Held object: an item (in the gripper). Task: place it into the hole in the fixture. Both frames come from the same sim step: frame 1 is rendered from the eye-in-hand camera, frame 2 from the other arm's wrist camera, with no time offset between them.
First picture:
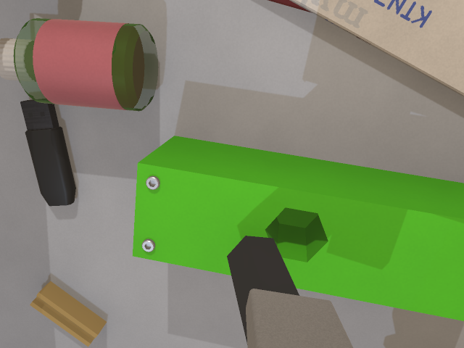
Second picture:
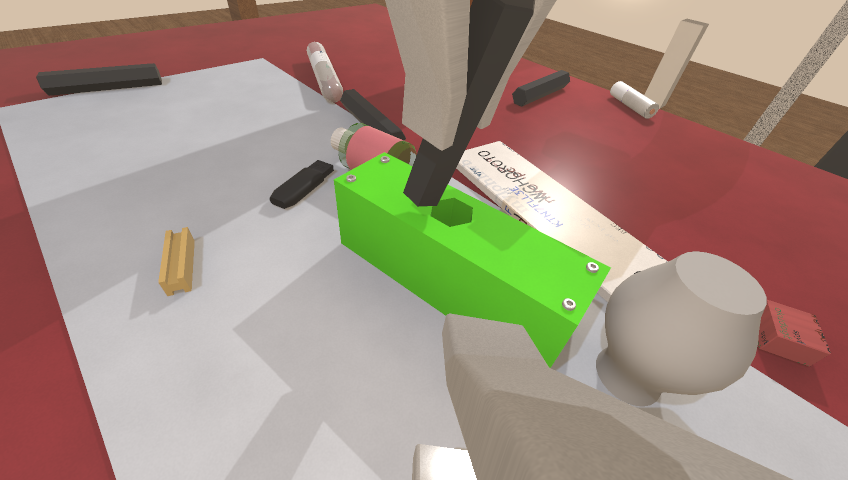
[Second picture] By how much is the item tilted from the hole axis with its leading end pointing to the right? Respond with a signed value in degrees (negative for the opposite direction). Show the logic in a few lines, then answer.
Leading end at [422, 192]
50 mm back along its center line: [467, 87]
If it were straight, that would be at [432, 65]
The difference has a component of 37.3 px to the right
At about 3.25 px/mm, that's 37.3 / 3.25 = 11.5 mm
Its rear end leans asin(11.5 / 50) = 13° that way, so its leading end points to the left
So: -13

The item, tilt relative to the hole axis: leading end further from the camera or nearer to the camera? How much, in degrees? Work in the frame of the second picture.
Further, 11°

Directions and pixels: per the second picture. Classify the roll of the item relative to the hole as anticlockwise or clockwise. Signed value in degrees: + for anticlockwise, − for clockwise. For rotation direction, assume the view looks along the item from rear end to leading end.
-3

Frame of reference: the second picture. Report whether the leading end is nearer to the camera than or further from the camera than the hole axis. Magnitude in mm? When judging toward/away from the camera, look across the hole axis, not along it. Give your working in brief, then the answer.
The second picture: leading end at [422, 192], hole at [452, 211]
The first picture: leading end at [254, 257], hole at [296, 235]
Let g be the gap along the axis, d the offset away from the second picture's camera, and s the offset to the right in the second picture
s ≈ -13.2 mm
In the second picture it looks 5.7 mm out along the axis: 0.78 g + 0.63 d + 0.03 s = 5.7
In the first picture it looks 6.7 mm out along the axis: 0.44 g - 0.83 d - 0.34 s = 6.7
Solving: g = 7.0 mm, d = 1.0 mm
So: Further, 1.0 mm
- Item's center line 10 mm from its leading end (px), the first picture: [260, 277]
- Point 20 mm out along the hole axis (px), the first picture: [296, 269]
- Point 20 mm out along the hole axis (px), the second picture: [458, 171]
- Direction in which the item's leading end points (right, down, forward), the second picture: [-0.28, 0.54, 0.80]
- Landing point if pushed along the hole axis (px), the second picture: [421, 206]
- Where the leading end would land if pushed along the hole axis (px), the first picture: [256, 246]

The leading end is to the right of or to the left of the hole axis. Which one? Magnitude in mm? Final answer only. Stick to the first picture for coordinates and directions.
Left, 12.1 mm

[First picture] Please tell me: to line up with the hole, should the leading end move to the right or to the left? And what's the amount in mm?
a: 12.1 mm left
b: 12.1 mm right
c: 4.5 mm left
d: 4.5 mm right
b
